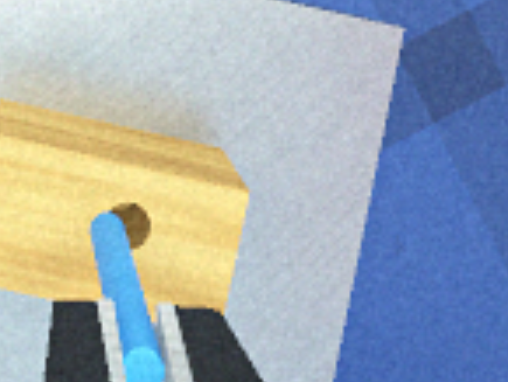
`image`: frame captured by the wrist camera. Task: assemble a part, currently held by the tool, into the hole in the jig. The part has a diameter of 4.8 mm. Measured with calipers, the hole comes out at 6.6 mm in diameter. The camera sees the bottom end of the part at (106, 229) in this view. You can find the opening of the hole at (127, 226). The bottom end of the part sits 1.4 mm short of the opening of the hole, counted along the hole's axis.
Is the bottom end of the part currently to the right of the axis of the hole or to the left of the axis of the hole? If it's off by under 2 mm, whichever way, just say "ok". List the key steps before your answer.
Tip at (106, 229), hole at (127, 226)
Gap along the axis ≈ 1.4 mm
Pushed straight in, it lands at (105, 225)
Its miss has a component of 20.7 px to the left
Scale that way ≈ 7.18 px/mm
Offset = 20.7 / 7.18 = 2.9 mm
So: Left

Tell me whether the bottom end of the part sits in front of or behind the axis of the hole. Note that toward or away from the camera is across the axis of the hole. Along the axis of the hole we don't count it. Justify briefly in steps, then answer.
Tip at (106, 229), hole at (127, 226)
Gap along the axis ≈ 1.4 mm
Pushed straight in, it lands at (105, 225)
Its miss has a component of 7.1 px toward the viewer
Scale that way ≈ 7.32 px/mm
Offset = 7.1 / 7.32 = 1.0 mm
So: In front
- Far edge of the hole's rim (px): (133, 249)
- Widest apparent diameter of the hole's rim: 48 px
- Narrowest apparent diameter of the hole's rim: 47 px
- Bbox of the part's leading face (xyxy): [89, 211, 123, 246]
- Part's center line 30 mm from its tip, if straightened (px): (133, 336)
